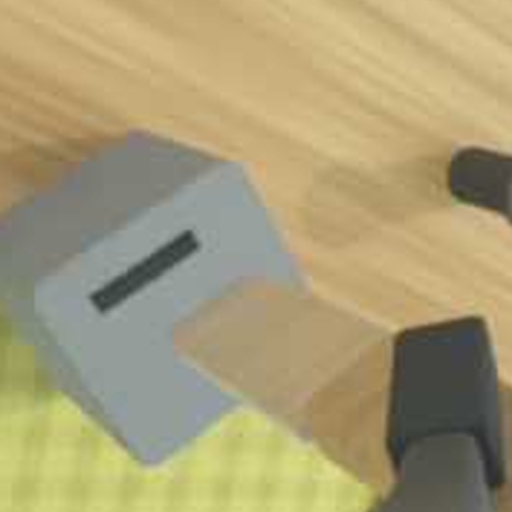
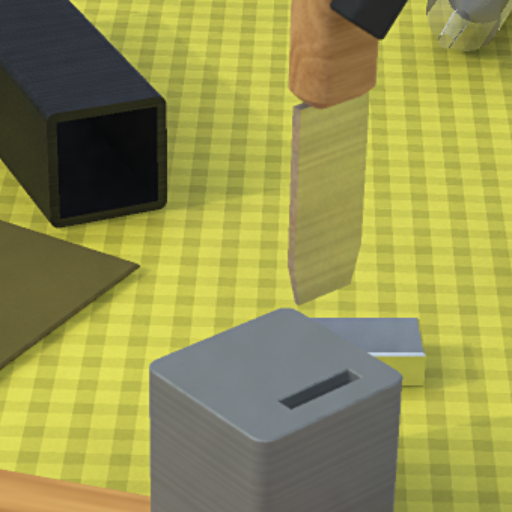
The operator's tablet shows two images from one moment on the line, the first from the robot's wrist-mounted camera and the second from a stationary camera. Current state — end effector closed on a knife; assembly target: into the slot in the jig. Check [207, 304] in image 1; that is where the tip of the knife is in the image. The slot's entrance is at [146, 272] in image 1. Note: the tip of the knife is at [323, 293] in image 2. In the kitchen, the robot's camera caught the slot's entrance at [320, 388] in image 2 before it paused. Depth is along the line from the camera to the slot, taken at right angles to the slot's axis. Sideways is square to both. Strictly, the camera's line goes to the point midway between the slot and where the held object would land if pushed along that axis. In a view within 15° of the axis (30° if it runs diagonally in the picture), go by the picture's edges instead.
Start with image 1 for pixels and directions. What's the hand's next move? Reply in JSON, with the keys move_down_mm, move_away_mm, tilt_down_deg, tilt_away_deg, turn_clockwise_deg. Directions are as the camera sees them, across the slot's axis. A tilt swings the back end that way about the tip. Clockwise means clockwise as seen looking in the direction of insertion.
{"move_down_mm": 0.3, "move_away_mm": -0.1, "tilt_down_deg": 0, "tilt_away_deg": 0, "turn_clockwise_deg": 0}
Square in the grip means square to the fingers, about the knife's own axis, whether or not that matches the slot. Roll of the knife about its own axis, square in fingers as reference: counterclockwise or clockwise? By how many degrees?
counterclockwise, 11°
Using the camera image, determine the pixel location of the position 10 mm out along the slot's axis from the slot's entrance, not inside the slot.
[174, 288]
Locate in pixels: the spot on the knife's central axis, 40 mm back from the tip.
[370, 397]
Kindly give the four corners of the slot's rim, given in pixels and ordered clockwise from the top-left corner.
[88, 297], [190, 228], [201, 248], [101, 316]
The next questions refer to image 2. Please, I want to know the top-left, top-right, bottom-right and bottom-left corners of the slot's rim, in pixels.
[278, 400], [348, 368], [361, 376], [291, 408]
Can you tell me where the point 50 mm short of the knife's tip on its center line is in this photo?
[335, 29]
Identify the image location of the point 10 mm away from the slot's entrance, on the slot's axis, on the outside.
[322, 341]
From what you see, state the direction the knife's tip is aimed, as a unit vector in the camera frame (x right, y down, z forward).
[-0.05, 0.83, 0.56]
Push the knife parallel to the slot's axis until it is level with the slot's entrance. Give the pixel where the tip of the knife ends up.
[319, 389]
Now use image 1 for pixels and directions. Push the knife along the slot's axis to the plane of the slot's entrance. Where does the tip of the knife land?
[148, 270]
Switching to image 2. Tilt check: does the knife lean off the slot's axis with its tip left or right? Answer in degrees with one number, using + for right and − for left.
0
